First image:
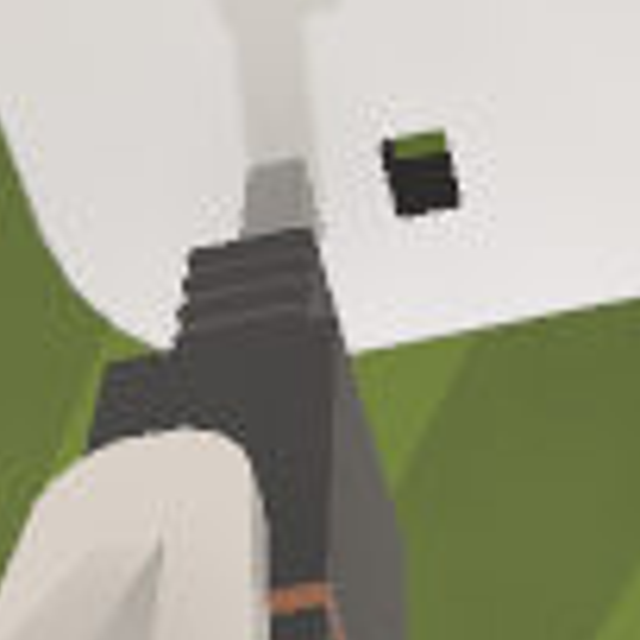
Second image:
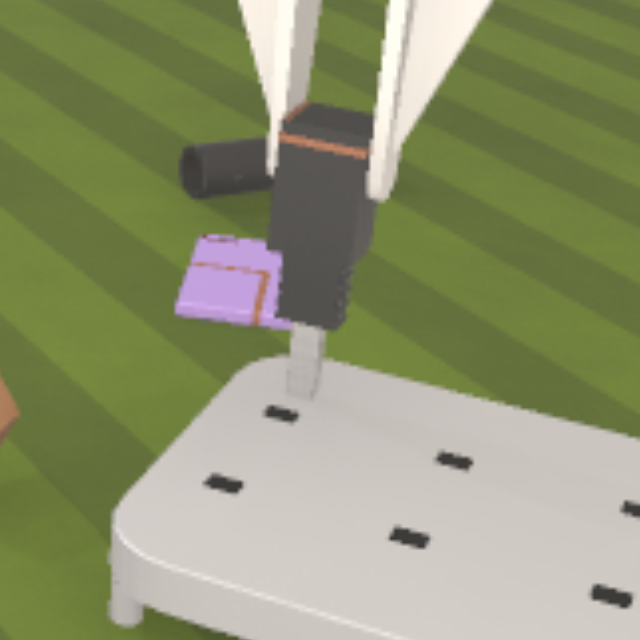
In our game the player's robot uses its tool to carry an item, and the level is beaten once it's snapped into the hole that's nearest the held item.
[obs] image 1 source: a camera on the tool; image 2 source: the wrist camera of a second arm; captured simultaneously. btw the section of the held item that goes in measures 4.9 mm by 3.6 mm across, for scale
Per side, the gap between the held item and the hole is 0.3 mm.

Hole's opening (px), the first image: (420, 174)
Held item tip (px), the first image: (285, 195)
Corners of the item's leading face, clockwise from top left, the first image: (247, 166), (303, 154), (322, 223), (268, 234)
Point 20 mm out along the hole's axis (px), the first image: (426, 353)
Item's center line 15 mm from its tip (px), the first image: (273, 325)
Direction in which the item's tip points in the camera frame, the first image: [0.00, -0.53, 0.85]
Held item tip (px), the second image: (301, 393)
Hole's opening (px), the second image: (281, 414)
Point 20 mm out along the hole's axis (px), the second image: (294, 305)
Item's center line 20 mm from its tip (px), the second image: (314, 287)
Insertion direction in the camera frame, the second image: [-0.07, 0.92, 0.38]
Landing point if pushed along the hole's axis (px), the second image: (301, 394)
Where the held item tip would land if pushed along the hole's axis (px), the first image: (285, 194)

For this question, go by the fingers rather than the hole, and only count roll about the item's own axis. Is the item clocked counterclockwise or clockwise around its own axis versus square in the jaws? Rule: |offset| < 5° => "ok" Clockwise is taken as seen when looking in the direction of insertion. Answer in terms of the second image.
ok

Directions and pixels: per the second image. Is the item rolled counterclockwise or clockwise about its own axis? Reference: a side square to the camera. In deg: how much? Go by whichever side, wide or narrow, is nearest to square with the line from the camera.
Unclear from this view: probably between 50° clockwise and 14° counterclockwise. I'd look again from closer, or from another side.

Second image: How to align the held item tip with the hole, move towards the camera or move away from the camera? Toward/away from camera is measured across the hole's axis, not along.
Towards
